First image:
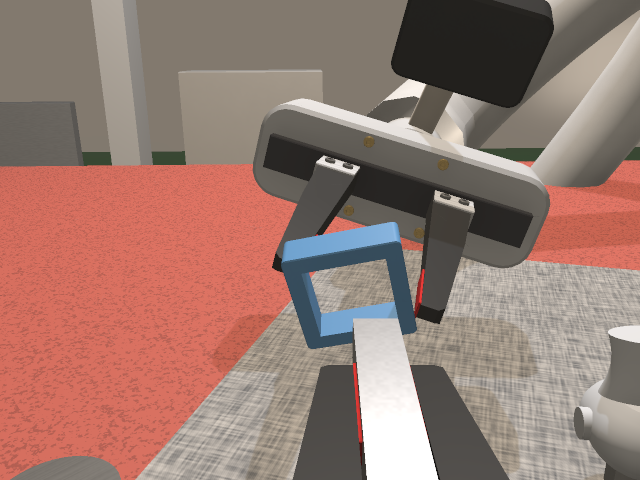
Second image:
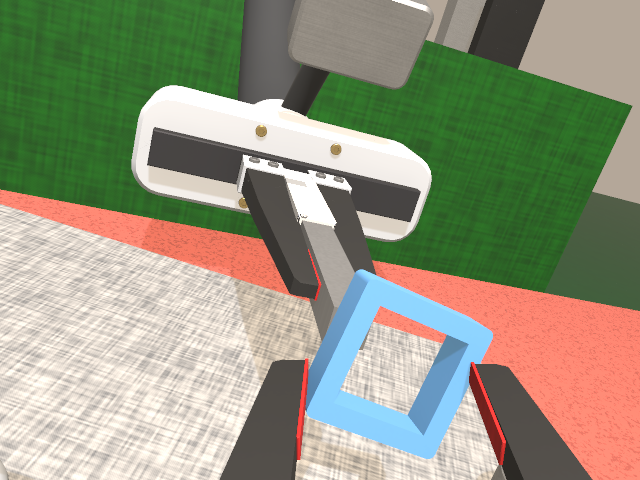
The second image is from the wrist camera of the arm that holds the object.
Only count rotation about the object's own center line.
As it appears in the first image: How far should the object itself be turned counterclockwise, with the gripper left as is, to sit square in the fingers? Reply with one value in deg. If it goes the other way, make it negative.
-25
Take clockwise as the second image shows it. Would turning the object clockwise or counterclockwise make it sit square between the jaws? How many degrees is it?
25 degrees counterclockwise
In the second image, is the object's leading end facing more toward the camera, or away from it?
away
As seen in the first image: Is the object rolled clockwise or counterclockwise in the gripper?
counterclockwise
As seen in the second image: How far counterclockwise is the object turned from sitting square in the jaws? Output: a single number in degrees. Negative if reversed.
-25
